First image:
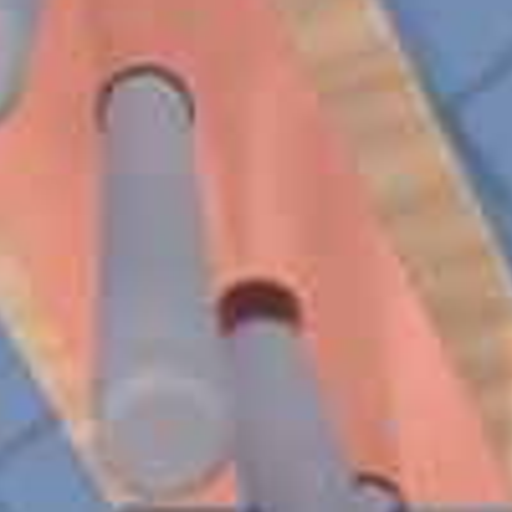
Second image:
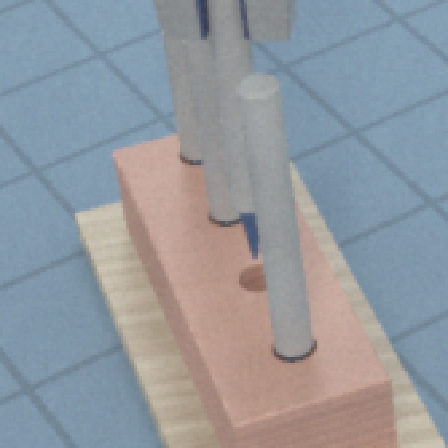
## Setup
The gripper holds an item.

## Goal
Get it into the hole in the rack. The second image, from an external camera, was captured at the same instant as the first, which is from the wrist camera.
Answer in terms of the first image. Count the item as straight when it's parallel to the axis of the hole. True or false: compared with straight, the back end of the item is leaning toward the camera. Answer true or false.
true

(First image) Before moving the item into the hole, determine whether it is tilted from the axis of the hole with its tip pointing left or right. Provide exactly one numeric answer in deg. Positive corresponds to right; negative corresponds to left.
-1

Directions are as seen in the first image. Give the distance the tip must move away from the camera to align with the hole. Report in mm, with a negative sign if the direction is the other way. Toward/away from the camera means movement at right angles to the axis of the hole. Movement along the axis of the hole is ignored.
3

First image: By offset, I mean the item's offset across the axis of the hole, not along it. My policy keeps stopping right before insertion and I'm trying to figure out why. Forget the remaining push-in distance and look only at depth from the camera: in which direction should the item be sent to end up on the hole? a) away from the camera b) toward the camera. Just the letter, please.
a

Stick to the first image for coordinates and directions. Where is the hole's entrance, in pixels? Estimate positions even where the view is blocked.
(257, 321)

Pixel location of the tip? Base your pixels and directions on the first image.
(250, 316)

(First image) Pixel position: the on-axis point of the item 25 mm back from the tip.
(270, 392)

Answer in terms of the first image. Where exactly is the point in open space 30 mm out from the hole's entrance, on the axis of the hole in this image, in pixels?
(282, 443)

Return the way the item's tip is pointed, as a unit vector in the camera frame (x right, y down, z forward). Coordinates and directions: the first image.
[-0.02, -0.20, 0.98]

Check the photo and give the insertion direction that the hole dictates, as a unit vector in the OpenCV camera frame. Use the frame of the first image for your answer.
[-0.02, -0.29, 0.96]

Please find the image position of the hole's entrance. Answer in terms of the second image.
(260, 277)

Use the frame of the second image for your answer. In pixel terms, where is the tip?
(255, 258)

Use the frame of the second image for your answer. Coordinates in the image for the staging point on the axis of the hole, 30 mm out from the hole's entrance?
(246, 182)

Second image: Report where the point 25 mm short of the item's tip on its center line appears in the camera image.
(245, 172)

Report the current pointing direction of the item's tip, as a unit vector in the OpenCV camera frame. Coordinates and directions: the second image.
[0.05, 0.87, 0.50]

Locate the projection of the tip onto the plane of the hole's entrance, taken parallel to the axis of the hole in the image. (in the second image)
(257, 270)

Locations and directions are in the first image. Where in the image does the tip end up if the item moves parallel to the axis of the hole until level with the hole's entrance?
(247, 301)

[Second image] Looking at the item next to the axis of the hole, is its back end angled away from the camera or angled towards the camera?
away

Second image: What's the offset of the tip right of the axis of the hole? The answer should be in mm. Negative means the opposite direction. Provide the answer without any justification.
0
